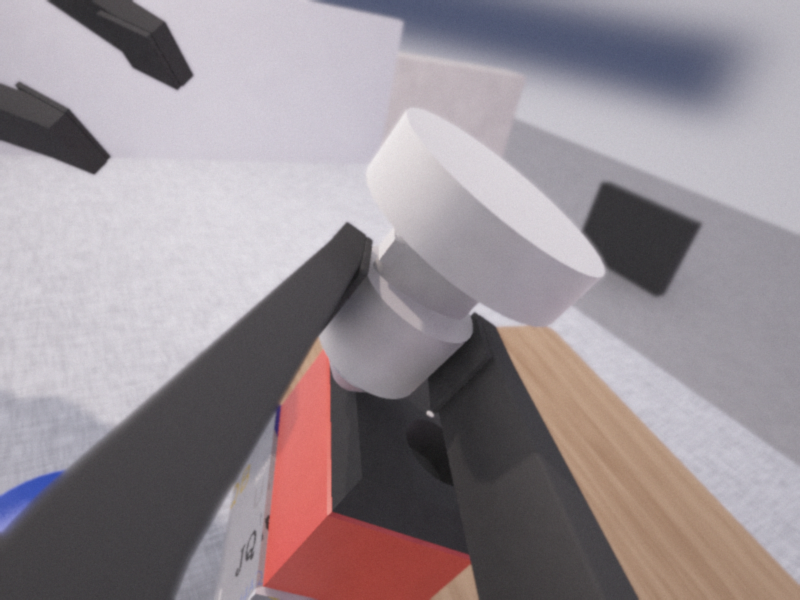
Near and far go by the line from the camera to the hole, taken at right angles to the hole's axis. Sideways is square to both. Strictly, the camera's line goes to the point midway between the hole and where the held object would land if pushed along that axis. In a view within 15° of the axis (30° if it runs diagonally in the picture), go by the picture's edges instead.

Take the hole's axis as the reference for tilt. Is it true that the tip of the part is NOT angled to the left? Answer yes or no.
no

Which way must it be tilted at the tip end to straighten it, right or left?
right

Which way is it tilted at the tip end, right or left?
left

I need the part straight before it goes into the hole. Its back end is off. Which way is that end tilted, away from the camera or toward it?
Toward the camera.

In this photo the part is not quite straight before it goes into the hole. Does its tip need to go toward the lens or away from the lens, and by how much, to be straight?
Toward the lens, 5.0°

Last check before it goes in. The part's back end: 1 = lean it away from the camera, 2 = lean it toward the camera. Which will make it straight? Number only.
1

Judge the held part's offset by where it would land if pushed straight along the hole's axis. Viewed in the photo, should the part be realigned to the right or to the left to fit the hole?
Right

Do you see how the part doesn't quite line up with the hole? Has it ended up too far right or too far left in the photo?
It's ended up too far left.
